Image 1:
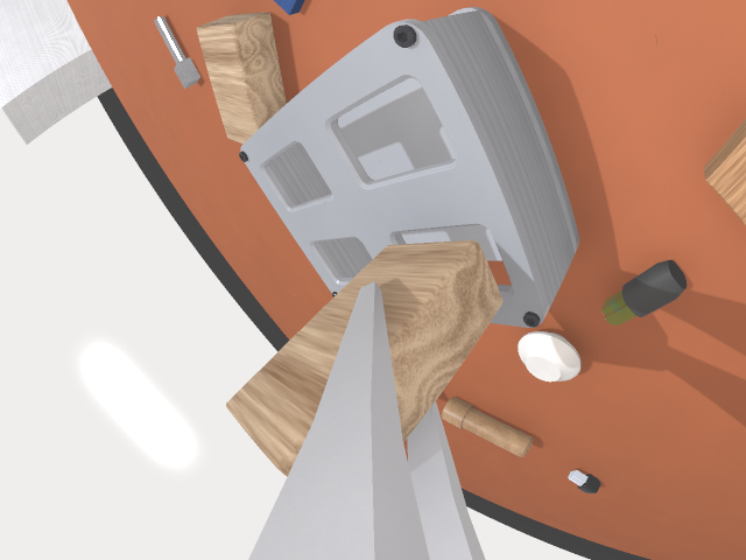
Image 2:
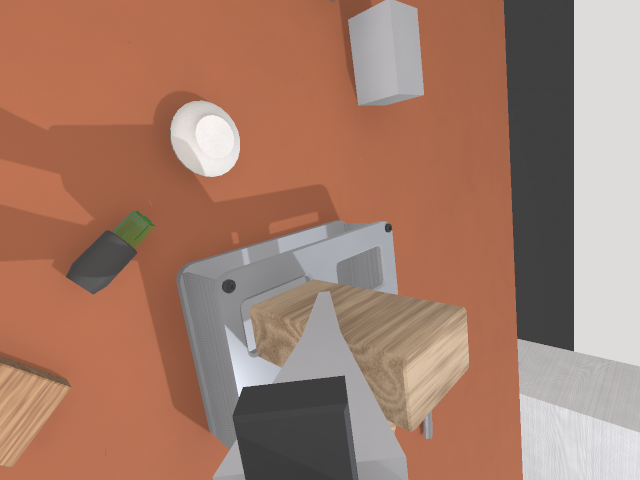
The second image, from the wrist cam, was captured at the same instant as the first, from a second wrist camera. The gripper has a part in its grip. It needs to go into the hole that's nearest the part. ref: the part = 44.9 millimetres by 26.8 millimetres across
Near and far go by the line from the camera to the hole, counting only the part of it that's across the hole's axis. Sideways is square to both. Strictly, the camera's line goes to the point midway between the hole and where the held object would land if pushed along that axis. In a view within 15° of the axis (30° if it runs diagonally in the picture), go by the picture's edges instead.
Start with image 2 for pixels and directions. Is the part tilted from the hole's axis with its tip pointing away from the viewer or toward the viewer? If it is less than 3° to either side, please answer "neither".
neither

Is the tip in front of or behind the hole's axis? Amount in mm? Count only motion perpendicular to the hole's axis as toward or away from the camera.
0.6 mm in front

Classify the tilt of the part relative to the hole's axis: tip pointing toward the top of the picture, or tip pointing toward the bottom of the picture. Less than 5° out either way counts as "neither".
neither

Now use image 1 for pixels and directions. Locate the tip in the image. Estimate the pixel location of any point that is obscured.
(441, 271)

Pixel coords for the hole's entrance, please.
(447, 262)

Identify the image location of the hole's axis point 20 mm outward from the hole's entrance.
(417, 298)

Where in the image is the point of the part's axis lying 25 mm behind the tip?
(401, 319)

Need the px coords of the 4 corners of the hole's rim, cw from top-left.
(389, 235), (485, 226), (512, 295), (419, 288)

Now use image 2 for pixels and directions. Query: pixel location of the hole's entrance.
(283, 312)

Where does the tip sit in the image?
(288, 315)

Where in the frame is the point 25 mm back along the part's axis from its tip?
(322, 326)

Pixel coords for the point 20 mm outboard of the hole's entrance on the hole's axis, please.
(308, 320)

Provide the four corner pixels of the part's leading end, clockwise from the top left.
(249, 307), (315, 279), (321, 321), (258, 356)

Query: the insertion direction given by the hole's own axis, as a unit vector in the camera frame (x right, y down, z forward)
[-0.70, -0.05, 0.71]

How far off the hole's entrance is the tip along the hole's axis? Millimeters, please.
5.4 mm

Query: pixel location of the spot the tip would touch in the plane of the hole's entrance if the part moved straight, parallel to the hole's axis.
(282, 313)

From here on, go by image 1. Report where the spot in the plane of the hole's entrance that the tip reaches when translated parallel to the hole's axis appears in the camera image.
(449, 262)
